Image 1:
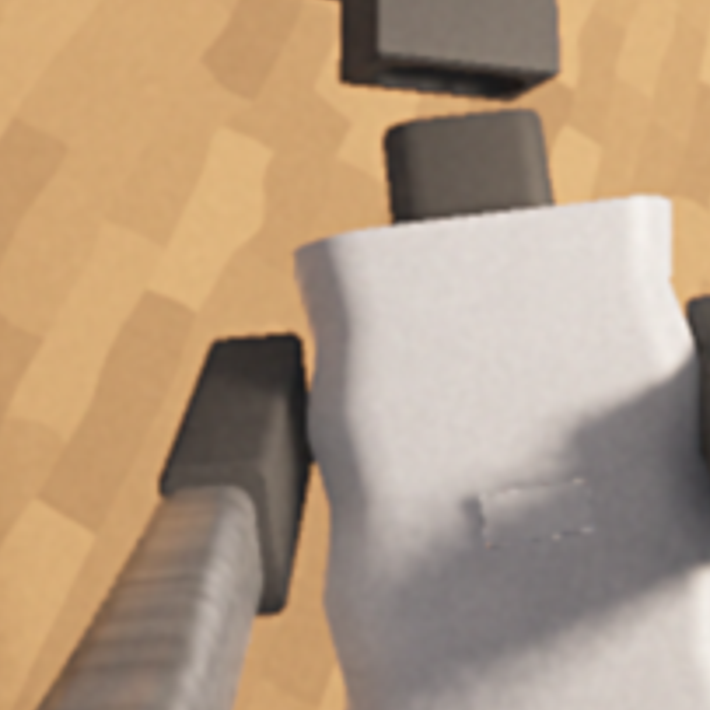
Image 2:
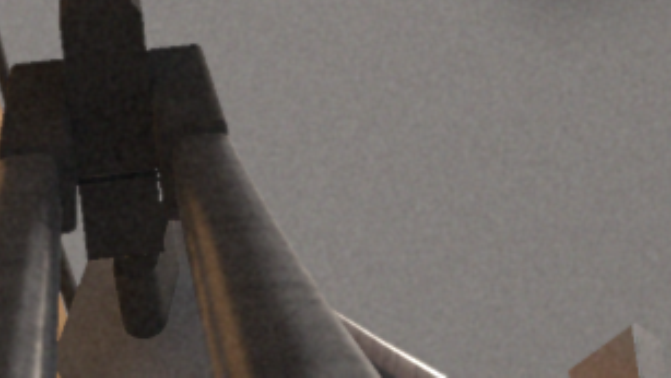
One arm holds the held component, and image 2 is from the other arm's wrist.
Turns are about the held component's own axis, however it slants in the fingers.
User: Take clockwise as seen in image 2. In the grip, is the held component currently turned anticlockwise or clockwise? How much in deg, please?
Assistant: 9° anticlockwise
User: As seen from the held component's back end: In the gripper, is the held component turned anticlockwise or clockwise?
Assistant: Clockwise
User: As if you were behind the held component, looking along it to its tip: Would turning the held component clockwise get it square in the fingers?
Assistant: No
